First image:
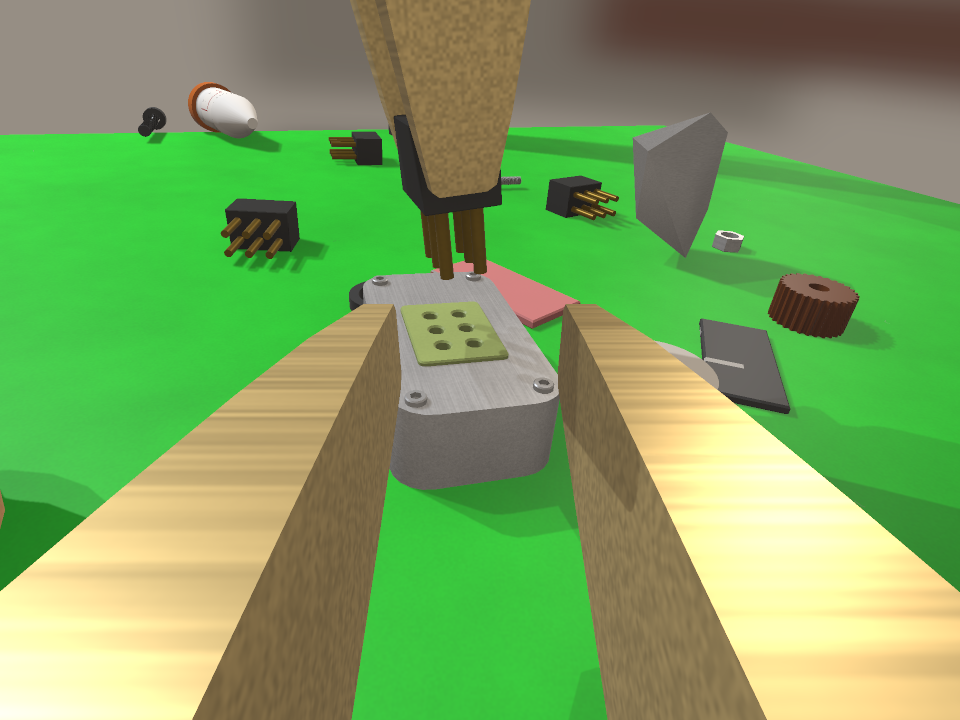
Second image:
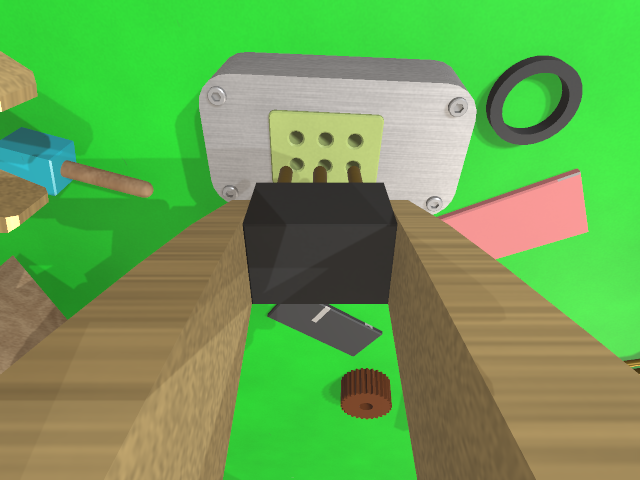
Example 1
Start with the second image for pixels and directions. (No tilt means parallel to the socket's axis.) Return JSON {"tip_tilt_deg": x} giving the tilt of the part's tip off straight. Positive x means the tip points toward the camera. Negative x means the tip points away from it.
{"tip_tilt_deg": -7}
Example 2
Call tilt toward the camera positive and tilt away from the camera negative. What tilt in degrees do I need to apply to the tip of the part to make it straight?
+7°
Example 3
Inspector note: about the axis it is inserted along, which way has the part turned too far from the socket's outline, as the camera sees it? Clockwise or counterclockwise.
counterclockwise
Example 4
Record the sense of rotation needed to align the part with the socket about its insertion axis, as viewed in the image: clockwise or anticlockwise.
clockwise
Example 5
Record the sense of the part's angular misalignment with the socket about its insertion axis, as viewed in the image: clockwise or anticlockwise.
anticlockwise
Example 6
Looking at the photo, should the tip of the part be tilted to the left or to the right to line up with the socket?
To the right.
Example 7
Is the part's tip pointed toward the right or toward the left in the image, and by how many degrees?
Toward the left, 3°
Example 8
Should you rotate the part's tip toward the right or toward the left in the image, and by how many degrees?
Toward the right, 3°
